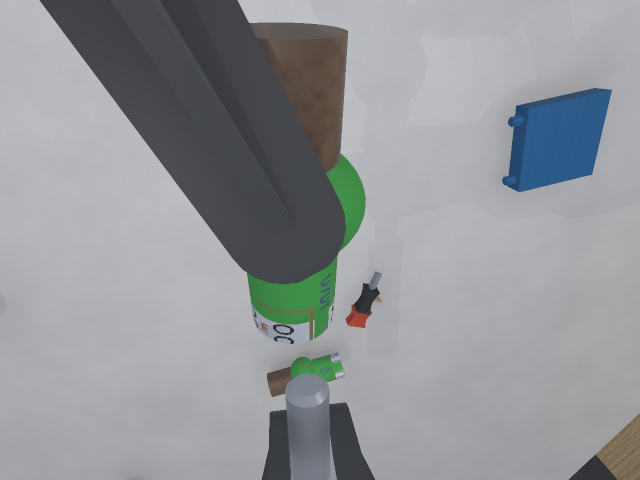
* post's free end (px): [306, 384]
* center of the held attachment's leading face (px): [293, 310]
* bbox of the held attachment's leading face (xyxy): [253, 282, 333, 344]
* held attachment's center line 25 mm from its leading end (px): [290, 223]
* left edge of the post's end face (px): [291, 385]
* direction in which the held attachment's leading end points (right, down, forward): [-0.02, 0.79, 0.61]
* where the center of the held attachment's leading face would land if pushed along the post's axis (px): [297, 378]
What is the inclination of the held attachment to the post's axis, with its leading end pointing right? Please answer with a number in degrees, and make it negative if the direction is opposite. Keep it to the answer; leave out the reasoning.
-1
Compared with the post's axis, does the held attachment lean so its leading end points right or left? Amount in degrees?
1° left
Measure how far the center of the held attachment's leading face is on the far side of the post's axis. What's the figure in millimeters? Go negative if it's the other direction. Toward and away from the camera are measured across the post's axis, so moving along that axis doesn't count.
2.4
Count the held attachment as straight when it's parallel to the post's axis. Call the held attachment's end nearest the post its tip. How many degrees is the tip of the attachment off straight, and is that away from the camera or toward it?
16°, away from the camera
